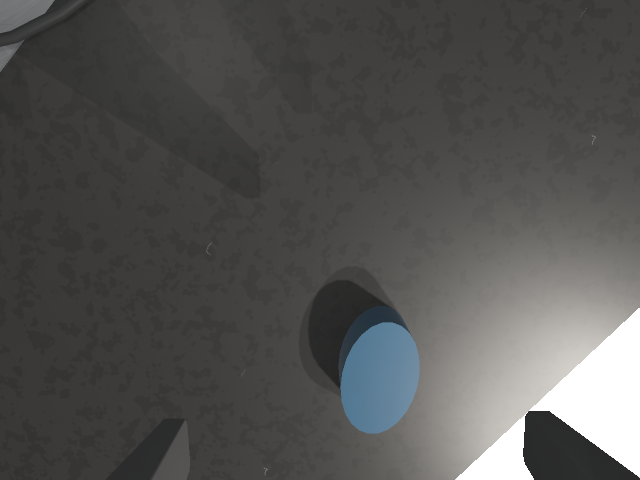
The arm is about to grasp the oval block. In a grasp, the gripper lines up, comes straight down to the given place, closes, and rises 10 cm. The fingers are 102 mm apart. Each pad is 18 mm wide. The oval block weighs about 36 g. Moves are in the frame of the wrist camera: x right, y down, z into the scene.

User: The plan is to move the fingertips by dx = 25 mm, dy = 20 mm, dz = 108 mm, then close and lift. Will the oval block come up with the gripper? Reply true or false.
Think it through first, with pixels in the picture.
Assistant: Open fingertips: (292, 394) and (486, 390)
Their height above the table: 5 mm
Way in: clear.
The fingers overlap it by 19 mm from their tips.
Width at the pads: 34 mm
Once gripped, the pads press on it about 10° from head-on.
Weight: about 36 g
Center of mass: (377, 368), 17 mm horizontally from the middle of where it's gripped
The pads can hold that.
Answer: true

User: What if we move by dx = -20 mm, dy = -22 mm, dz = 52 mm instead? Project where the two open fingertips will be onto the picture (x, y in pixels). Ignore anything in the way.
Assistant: (173, 335) and (421, 330)

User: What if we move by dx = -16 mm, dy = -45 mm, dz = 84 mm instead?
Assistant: (203, 275) and (417, 270)

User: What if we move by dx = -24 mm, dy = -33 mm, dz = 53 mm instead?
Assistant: (165, 308) and (412, 303)
